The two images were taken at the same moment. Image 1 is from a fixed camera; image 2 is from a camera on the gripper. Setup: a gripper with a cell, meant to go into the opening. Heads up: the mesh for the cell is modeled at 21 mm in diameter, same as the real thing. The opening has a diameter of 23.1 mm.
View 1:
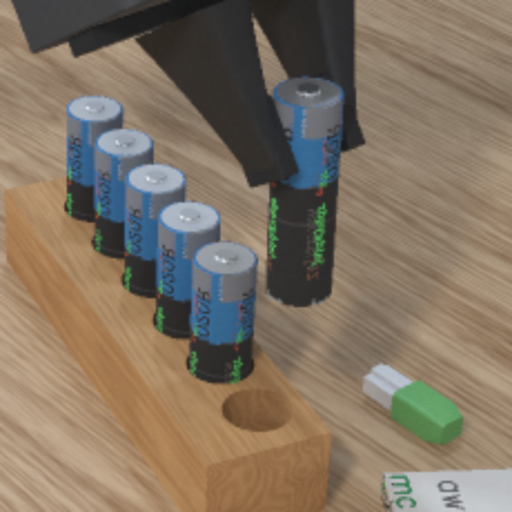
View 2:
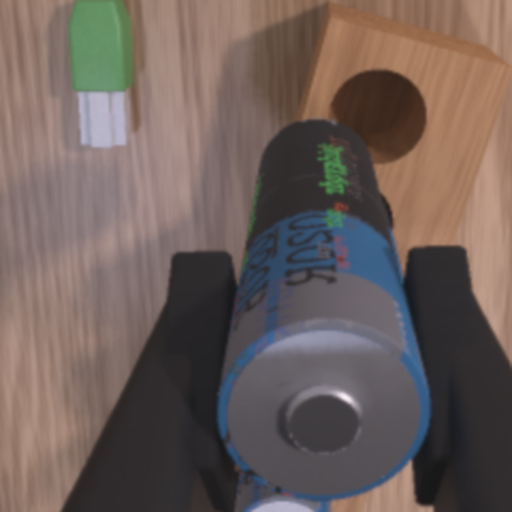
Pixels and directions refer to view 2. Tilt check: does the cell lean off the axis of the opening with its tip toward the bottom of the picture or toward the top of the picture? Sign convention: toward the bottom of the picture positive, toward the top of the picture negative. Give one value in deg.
-1.3

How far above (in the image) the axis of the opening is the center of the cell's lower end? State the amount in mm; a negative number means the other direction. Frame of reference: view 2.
0.4

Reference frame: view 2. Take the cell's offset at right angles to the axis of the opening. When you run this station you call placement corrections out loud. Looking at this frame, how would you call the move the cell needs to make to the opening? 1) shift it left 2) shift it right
2

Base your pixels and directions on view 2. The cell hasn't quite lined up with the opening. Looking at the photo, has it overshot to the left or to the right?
It has overshot to the left.

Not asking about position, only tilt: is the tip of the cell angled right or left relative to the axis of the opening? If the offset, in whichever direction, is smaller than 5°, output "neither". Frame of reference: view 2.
neither

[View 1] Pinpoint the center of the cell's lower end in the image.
(298, 289)

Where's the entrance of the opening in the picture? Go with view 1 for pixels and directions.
(257, 409)

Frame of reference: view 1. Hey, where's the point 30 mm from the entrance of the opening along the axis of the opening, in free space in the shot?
(262, 334)

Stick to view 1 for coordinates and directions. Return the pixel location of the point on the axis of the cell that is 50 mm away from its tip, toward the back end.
(305, 151)

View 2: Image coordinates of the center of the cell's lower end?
(316, 172)

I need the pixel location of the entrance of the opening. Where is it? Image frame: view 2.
(377, 117)

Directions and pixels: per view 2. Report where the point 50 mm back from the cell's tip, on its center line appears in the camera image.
(320, 311)

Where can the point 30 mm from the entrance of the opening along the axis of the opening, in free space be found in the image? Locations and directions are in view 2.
(389, 155)

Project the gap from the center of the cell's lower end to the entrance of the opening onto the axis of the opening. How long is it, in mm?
41.2 mm

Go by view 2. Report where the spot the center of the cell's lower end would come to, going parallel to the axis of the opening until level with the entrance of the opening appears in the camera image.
(315, 116)

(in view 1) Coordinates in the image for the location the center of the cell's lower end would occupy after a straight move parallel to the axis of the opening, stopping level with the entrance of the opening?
(290, 394)

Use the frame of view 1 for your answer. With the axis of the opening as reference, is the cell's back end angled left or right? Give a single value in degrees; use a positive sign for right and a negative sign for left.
-1.3

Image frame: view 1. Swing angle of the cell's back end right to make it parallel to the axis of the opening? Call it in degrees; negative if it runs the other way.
1.3

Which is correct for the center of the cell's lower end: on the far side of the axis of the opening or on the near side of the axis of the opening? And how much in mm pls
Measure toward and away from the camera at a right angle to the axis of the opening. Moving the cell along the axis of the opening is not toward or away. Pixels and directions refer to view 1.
Far side, 10.1 mm

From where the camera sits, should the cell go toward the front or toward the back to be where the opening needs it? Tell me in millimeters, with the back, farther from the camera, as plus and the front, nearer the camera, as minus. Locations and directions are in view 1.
-10.1 mm
